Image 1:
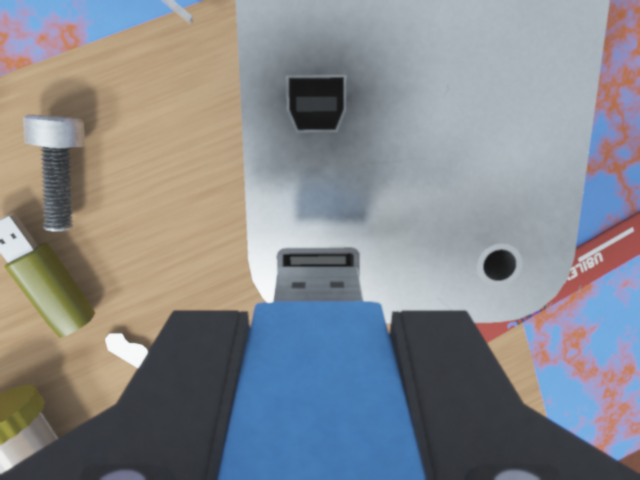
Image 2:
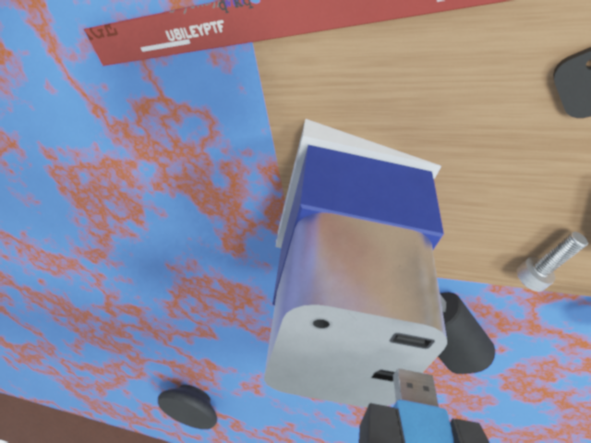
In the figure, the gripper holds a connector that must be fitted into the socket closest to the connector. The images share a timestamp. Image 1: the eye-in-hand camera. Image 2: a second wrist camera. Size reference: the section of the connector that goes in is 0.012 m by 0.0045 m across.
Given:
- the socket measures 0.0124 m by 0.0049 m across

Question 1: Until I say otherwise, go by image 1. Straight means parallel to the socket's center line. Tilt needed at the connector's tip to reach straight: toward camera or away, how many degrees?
Away, 8°

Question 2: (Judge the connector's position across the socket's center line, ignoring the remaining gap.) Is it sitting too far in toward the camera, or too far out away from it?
Too far in toward the camera

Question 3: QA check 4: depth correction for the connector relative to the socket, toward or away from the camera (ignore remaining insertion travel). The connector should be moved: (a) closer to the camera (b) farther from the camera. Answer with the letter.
b
